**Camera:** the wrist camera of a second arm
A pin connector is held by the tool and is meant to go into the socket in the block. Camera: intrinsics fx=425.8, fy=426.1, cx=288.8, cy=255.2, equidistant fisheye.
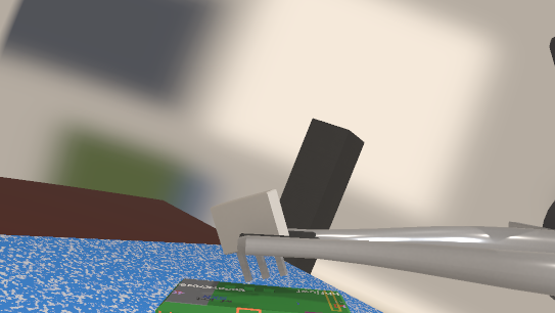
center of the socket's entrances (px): (249, 288)
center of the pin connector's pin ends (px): (266, 277)
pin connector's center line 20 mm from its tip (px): (244, 203)
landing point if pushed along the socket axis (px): (265, 290)
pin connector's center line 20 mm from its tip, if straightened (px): (272, 200)

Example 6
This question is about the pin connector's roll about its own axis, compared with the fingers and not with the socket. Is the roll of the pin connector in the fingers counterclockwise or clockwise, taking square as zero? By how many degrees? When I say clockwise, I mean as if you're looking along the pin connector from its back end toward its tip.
clockwise, 22°

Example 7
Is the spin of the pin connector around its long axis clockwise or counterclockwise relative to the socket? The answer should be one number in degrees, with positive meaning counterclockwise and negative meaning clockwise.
-21

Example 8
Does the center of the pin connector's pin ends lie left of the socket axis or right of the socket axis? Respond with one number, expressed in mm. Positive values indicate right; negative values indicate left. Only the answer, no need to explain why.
4.0

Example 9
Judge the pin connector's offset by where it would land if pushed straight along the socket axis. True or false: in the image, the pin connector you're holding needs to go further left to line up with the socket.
True

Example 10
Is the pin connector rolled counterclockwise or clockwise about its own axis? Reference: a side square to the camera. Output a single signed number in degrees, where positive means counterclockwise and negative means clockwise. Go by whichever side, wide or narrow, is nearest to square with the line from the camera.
-27
